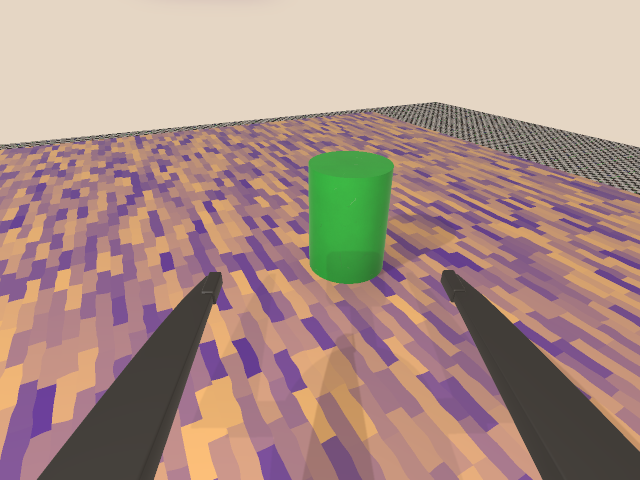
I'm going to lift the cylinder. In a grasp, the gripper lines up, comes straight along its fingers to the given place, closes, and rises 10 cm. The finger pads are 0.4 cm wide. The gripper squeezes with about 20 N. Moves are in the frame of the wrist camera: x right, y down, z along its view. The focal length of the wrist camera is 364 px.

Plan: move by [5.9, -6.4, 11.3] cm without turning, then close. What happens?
A finger hits the cylinder on the way in.

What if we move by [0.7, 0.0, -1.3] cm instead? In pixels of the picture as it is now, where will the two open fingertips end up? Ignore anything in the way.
[229, 280] and [464, 278]

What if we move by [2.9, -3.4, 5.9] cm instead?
[291, 214] and [455, 214]
